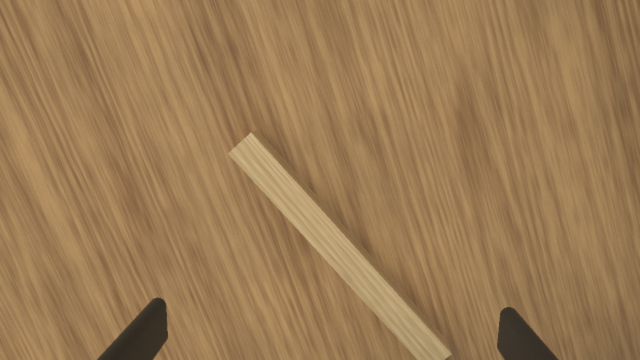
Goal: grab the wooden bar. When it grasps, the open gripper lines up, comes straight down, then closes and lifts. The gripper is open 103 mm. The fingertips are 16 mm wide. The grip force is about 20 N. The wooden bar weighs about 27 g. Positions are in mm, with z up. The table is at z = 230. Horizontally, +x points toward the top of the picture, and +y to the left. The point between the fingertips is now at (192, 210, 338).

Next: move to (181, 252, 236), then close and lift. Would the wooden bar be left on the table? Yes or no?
Yes

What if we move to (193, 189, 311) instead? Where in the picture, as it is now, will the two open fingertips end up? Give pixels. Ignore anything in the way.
(250, 283) and (528, 290)
